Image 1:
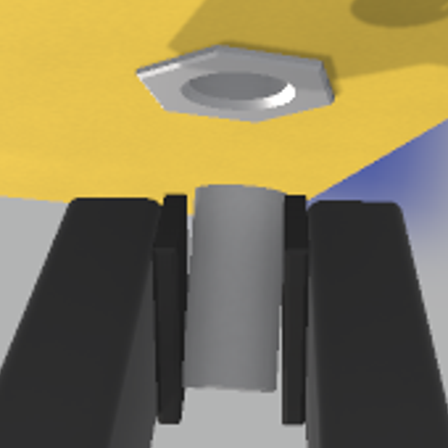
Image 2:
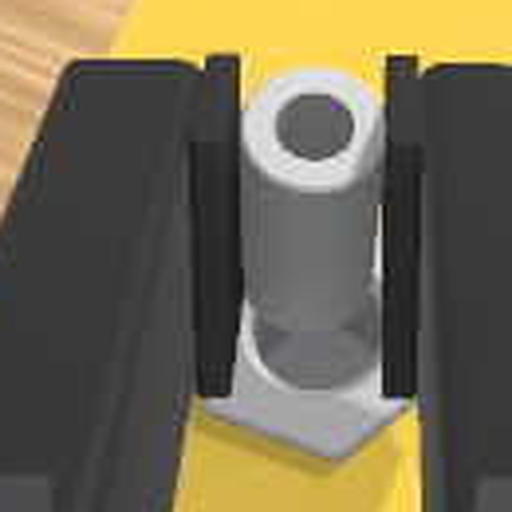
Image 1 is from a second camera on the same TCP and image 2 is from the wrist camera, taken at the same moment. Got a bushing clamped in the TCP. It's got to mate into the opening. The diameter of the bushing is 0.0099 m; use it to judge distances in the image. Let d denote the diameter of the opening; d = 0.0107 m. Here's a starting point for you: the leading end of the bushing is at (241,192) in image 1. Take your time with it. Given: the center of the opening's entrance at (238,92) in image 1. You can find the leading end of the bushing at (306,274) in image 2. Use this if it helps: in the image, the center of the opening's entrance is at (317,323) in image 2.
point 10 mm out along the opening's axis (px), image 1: (236,180)
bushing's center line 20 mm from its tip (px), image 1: (229,381)
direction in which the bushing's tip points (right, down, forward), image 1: [0.06, -0.99, 0.15]
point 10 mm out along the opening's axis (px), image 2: (315,275)
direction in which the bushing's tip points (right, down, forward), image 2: [-0.07, 0.56, 0.83]
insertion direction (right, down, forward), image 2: [-0.02, 0.49, 0.87]
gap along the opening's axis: 1.1 cm
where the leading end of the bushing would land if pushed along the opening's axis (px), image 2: (310,329)
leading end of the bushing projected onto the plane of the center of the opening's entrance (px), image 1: (243,90)

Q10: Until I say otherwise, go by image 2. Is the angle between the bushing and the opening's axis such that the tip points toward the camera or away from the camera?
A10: toward

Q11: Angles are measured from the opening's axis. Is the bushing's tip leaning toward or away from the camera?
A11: It's leaning toward the camera.

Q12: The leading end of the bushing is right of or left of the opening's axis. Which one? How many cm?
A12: left, 0.1 cm

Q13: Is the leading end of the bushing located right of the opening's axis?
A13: no
